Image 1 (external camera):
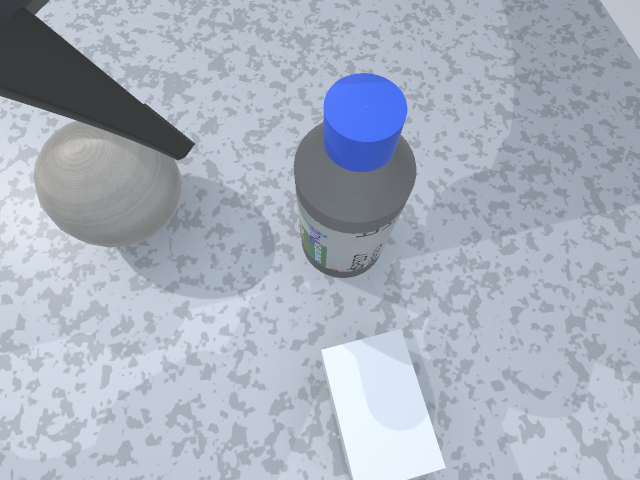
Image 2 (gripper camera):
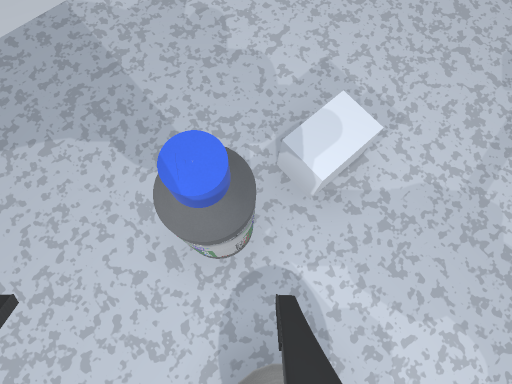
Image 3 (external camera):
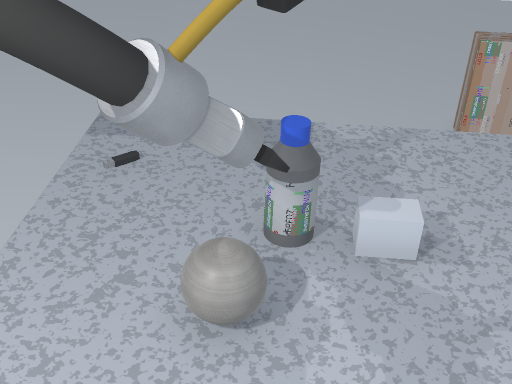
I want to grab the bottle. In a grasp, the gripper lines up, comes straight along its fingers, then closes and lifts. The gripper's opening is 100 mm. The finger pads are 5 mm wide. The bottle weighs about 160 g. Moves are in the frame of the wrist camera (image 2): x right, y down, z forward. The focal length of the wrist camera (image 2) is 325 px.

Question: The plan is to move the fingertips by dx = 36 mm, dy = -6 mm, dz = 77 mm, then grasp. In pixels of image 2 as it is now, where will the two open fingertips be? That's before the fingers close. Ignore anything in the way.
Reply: [165, 248] and [325, 249]

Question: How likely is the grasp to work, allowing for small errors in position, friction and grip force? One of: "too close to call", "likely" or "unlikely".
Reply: unlikely
